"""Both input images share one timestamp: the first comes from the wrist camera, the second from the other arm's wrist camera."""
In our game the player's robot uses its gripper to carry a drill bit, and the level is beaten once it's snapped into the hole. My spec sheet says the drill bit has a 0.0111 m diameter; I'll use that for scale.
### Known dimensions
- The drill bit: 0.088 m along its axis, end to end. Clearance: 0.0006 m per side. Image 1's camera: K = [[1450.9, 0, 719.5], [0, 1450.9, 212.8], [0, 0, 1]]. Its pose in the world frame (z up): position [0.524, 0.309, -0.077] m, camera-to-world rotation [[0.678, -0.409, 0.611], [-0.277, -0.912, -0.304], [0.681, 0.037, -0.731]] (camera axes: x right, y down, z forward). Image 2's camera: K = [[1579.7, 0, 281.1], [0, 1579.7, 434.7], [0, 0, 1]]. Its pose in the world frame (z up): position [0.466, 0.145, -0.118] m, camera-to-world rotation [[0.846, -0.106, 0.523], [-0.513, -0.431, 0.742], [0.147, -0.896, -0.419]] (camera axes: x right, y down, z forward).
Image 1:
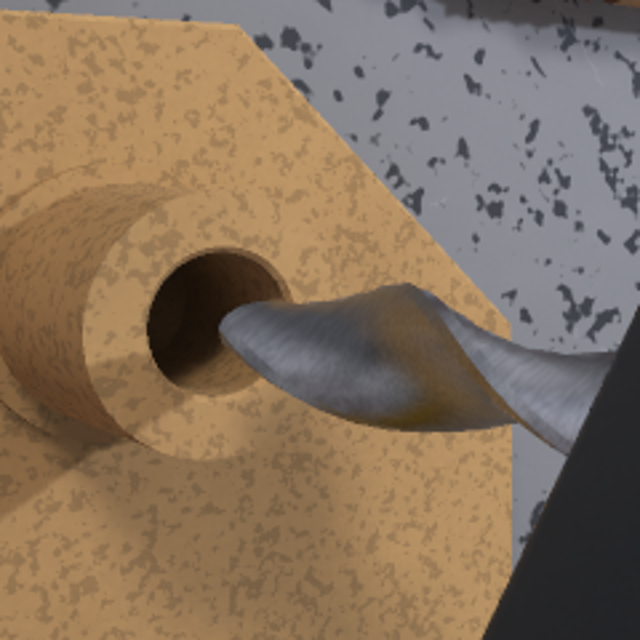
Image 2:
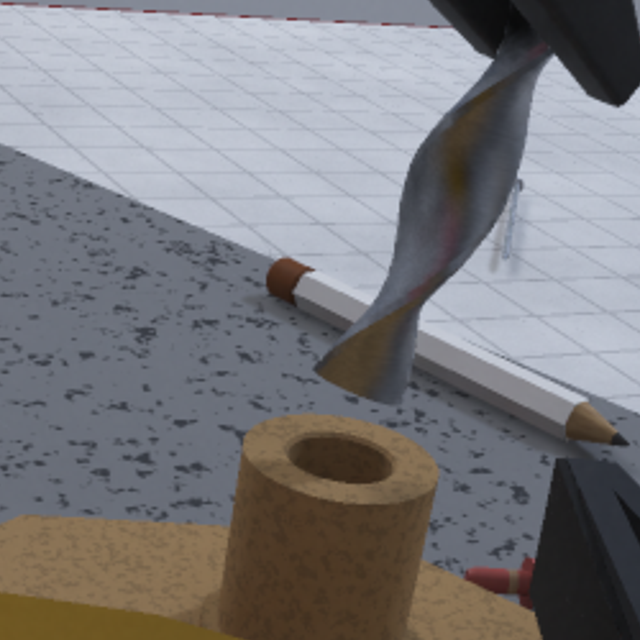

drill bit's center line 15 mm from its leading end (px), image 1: (411, 359)
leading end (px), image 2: (357, 386)
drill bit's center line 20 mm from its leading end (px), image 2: (434, 231)
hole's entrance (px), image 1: (222, 324)
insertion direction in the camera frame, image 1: [-0.68, -0.04, 0.73]
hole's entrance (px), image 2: (341, 456)

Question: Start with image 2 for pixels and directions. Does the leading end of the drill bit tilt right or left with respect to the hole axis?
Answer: left

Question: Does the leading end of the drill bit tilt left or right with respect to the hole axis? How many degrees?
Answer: 15° left
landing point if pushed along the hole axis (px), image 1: (227, 321)
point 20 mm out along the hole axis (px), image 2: (370, 294)
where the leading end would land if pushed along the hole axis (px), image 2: (344, 455)
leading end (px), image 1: (275, 331)
